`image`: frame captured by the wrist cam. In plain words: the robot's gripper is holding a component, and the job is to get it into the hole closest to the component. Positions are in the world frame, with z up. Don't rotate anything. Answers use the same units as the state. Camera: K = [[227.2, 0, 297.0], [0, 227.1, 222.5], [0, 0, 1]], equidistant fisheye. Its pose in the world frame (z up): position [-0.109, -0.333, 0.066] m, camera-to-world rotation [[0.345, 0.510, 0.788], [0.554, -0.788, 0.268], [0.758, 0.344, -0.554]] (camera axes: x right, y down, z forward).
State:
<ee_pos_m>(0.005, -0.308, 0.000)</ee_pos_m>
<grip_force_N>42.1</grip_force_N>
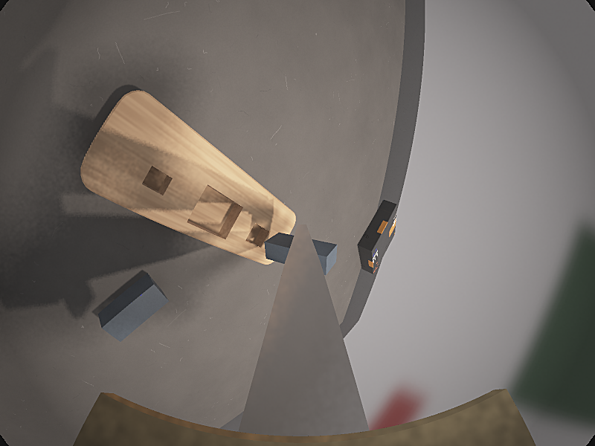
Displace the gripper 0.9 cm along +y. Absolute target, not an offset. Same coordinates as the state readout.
(0.005, -0.299, 0.000)
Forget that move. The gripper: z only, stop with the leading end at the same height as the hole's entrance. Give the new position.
(0.005, -0.308, -0.011)
